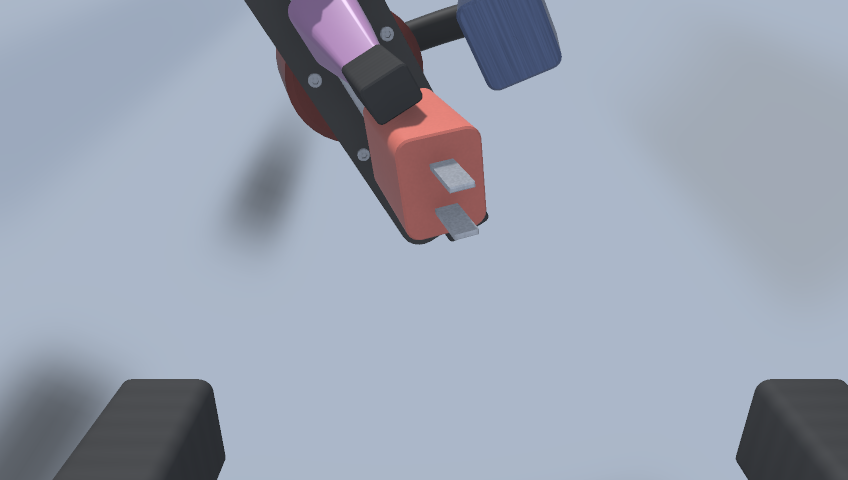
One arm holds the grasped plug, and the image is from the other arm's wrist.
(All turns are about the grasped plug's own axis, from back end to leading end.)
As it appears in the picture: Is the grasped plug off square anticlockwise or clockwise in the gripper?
clockwise

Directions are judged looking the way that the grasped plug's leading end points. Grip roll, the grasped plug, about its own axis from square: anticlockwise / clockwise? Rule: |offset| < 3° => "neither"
anticlockwise

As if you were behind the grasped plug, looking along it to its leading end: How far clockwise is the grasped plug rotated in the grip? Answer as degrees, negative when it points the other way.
-21
